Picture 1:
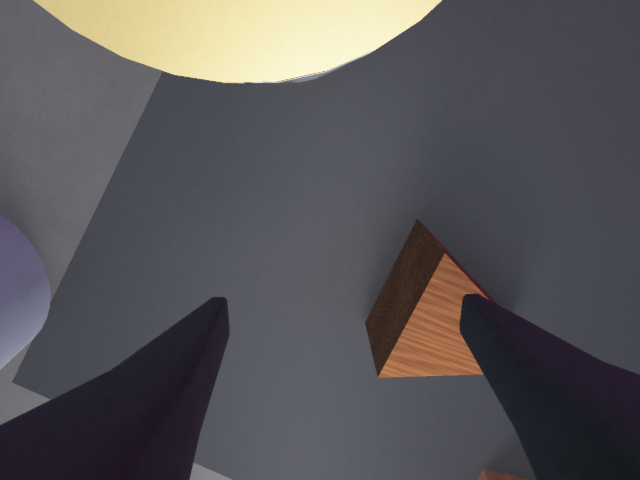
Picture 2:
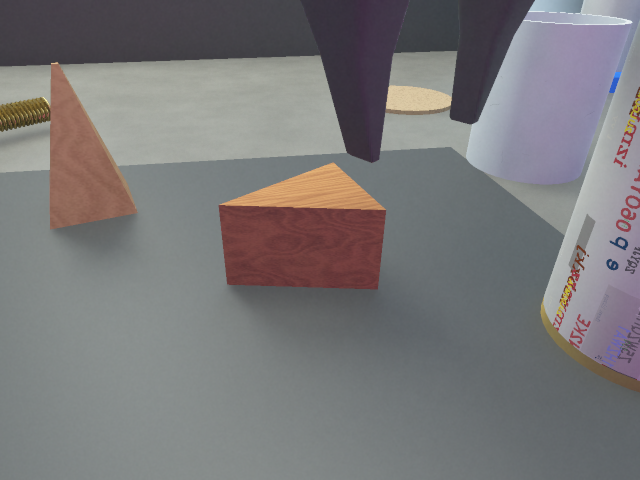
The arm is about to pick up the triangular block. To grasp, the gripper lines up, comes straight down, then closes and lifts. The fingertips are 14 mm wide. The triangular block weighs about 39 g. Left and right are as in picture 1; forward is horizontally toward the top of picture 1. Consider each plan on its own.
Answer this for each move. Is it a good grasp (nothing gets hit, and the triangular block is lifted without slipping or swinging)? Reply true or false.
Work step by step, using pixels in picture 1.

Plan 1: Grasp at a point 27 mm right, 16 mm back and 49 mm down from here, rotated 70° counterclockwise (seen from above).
Open fingertips: [369, 356] and [434, 213]
Their height above the table: 10 mm
Way in: clear.
The fingers overlap it by 30 mm from their tips.
Width at the pads: 52 mm
Once gripped, the pads press on it head-on.
Weight: about 39 g
Center of mass: [444, 310], 18 mm horizontally from the middle of where it's gripped
The pads can hold that.
Answer: true

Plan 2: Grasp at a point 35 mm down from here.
Open fingertips: [244, 268] and [430, 266]
Their height above the table: 24 mm
Way in: a finger hits the triangular block at [442, 298].
Answer: false

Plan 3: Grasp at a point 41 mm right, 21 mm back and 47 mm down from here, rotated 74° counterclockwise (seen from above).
Open fingertips: [406, 368] and [465, 224]
Their height above the table: 12 mm
Way in: clear.
The fingers overlap it by 28 mm from their tips.
Width at the pads: 42 mm
Once gripped, the pads press on it about 25° from head-on.
Weight: about 39 g
Center of mass: [444, 310], 2 mm horizontally from the middle of where it's gripped
The pads can hold that.
Answer: true

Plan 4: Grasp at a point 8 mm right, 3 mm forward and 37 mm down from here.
Open fingertips: [267, 257] and [452, 255]
Their height above the table: 21 mm
Way in: a finger hits the triangular block at [467, 289].
Answer: false

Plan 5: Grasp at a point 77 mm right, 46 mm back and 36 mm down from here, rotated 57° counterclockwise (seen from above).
Open fingertips: [468, 423] and [580, 302]
Their height above the table: 23 mm
Way in: clear.
The fingers overlap it by 17 mm from their tips.
Width at the pads: 4 mm
Once gripped, the pads press on it about 25° from head-on.
Weight: about 39 g
Center of mass: [444, 310], 38 mm horizontally from the middle of where it's gripped
The pads can hold that.
Answer: true
